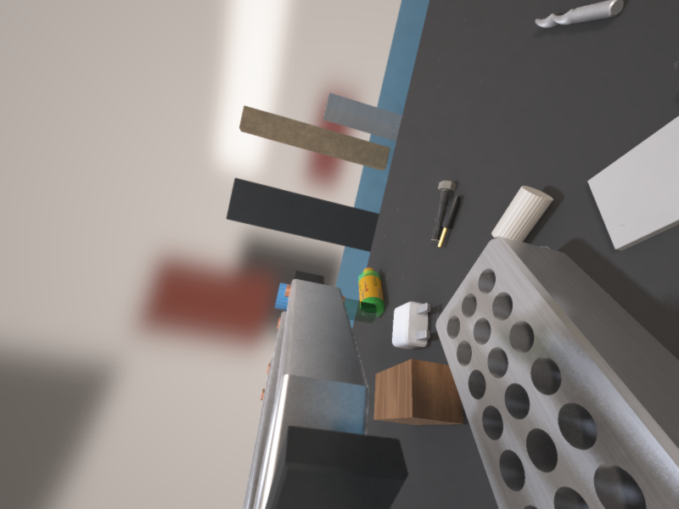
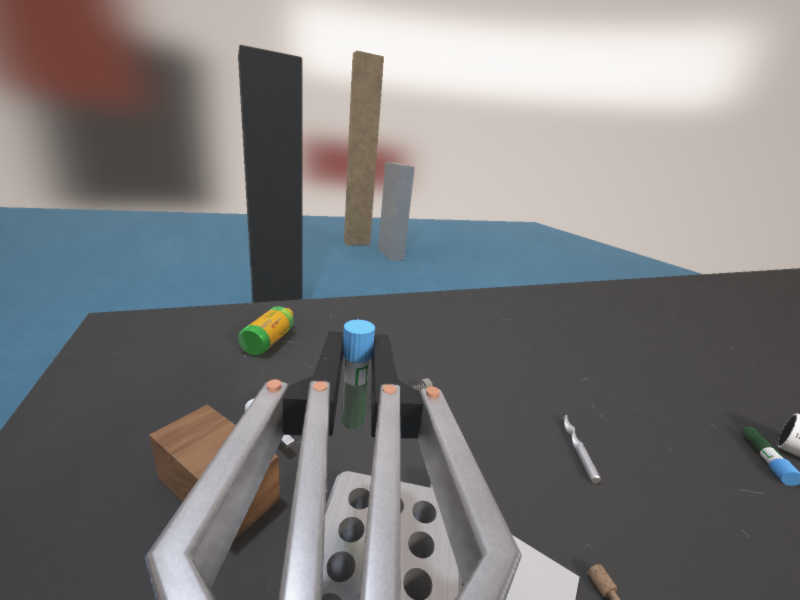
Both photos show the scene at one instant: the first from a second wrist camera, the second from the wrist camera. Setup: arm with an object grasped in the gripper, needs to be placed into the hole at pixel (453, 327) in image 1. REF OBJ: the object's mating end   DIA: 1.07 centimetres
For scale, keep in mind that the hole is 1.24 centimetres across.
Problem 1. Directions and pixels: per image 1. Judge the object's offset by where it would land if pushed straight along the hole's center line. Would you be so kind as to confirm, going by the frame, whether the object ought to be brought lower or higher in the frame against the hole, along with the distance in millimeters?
Higher, 1.1 mm
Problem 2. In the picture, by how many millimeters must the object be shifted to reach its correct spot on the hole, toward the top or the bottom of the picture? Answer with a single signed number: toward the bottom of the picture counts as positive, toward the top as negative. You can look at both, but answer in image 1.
-1.1 mm
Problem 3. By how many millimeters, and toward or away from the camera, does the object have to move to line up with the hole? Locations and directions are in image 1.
10.4 mm toward the camera.
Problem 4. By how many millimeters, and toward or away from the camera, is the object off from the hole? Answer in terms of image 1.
10.4 mm away from the camera.
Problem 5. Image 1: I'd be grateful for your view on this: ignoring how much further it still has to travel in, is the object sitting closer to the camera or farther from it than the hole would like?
farther
